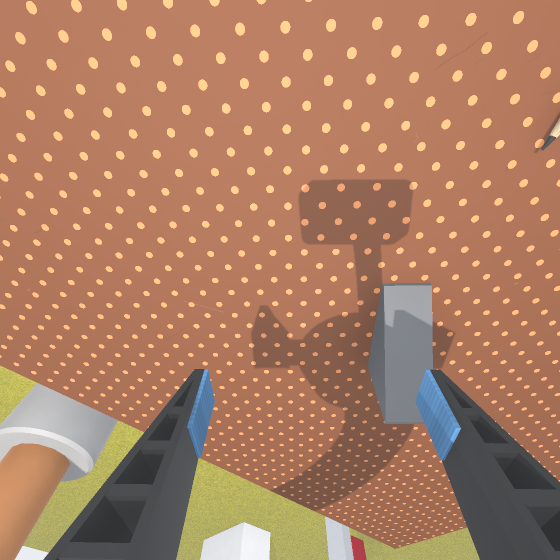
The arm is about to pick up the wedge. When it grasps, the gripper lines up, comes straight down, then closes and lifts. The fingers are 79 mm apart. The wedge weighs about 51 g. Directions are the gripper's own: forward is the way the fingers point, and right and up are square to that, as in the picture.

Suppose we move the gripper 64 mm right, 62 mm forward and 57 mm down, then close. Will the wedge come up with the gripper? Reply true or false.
true

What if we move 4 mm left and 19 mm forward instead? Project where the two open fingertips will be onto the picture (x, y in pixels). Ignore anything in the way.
[212, 348] and [393, 348]

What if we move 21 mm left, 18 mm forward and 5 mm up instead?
[171, 343] and [356, 343]
